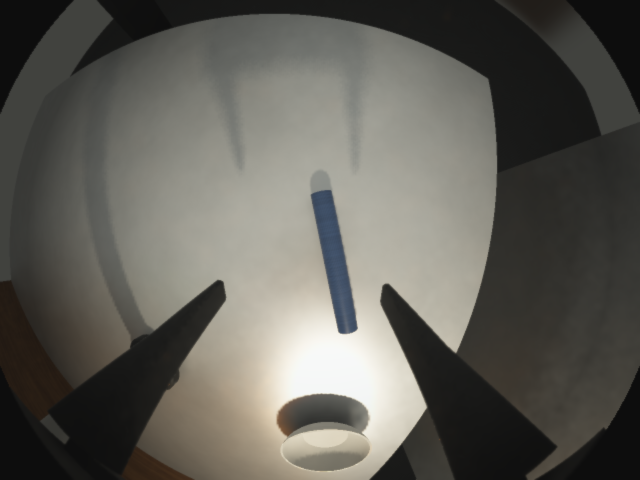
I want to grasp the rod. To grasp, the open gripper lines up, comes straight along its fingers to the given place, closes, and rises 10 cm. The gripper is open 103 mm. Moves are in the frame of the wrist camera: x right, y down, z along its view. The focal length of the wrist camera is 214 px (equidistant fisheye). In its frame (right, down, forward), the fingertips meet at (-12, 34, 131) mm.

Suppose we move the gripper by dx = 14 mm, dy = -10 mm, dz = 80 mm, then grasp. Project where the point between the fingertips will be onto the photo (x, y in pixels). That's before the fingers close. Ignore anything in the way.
(322, 264)

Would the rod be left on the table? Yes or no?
No

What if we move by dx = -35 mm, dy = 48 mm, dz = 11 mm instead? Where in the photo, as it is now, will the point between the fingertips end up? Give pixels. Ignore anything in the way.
(258, 348)

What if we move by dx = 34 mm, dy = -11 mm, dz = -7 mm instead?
(356, 278)

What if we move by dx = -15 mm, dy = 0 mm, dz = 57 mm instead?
(290, 278)

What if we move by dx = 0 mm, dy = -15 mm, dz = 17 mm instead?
(302, 267)
